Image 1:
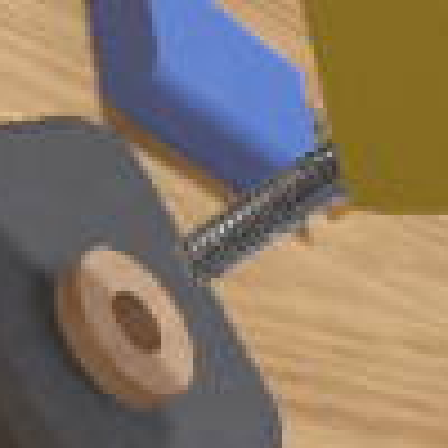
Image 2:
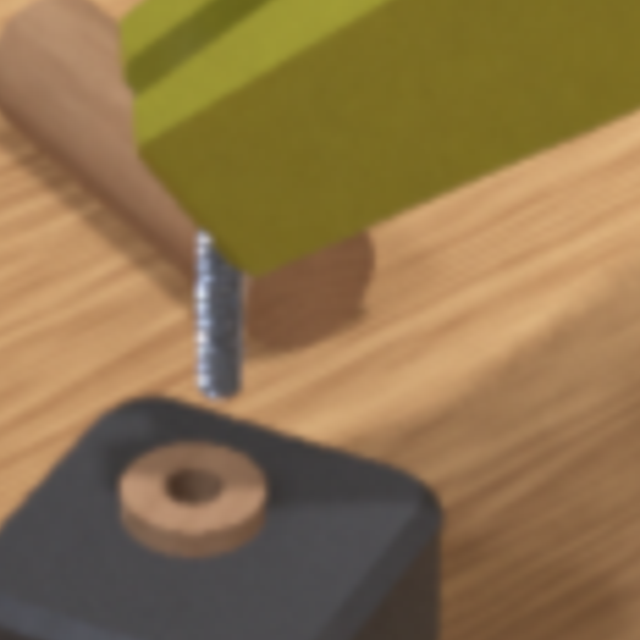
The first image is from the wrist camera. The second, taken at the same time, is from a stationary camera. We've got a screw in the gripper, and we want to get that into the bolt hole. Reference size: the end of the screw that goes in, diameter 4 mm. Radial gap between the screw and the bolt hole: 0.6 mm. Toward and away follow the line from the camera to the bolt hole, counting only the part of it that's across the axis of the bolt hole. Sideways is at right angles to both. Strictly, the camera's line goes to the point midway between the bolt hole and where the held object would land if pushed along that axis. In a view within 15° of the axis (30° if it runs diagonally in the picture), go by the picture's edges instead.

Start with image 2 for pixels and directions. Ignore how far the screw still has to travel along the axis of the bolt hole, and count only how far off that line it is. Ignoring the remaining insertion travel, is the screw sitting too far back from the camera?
Yes.
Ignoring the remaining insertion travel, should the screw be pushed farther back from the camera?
No.
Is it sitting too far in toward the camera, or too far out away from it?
Too far out away from it
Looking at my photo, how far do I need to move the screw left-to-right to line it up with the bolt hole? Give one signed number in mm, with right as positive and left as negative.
-2.2 mm
